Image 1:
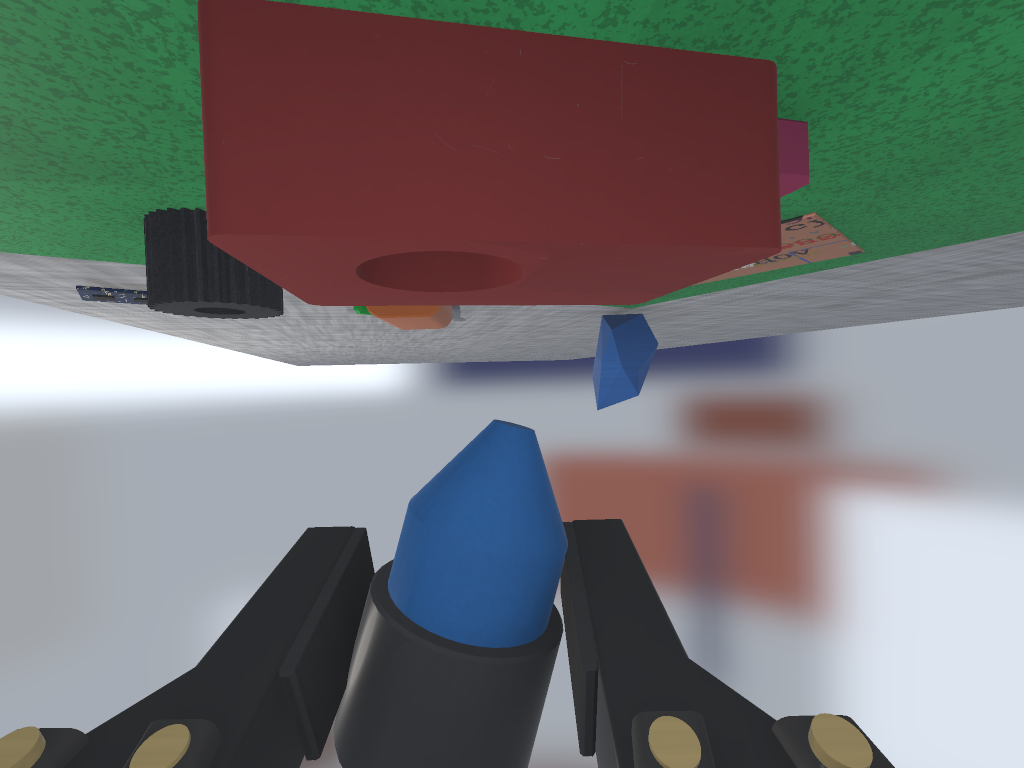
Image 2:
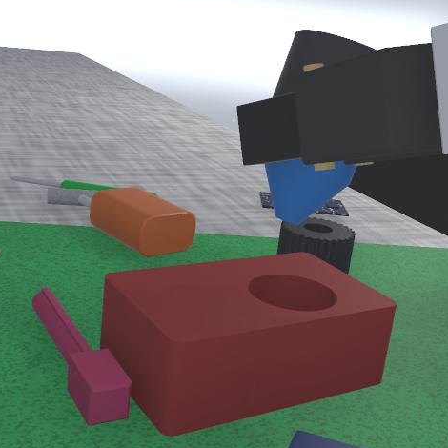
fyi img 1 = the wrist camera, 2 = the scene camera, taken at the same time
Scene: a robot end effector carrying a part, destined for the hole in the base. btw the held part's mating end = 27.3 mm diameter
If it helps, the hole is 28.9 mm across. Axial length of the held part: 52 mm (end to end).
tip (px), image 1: (514,425)
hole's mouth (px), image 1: (442,275)
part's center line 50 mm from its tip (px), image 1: (438,714)
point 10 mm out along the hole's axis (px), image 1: (445,332)
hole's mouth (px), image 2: (292,291)
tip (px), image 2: (286,220)
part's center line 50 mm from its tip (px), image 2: (346,58)
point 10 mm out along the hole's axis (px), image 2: (296,262)
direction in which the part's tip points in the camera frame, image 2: [-0.34, 0.94, 0.09]
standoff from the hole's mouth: 26 mm
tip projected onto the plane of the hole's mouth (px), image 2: (274,302)
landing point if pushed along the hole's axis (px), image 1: (508,268)
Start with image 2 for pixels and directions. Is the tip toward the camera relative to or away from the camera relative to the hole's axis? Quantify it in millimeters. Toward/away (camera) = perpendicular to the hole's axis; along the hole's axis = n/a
toward, 11 mm
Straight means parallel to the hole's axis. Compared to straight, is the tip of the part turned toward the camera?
Yes
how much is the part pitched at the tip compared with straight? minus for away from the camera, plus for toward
+12°
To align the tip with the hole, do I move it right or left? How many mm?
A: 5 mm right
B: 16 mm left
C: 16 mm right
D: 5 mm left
A
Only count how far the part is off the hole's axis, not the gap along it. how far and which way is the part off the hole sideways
5 mm left
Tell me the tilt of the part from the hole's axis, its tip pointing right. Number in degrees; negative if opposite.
-12
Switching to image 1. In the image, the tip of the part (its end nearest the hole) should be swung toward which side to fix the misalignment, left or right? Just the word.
left
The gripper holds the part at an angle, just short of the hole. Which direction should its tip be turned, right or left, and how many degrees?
Left, 17 degrees
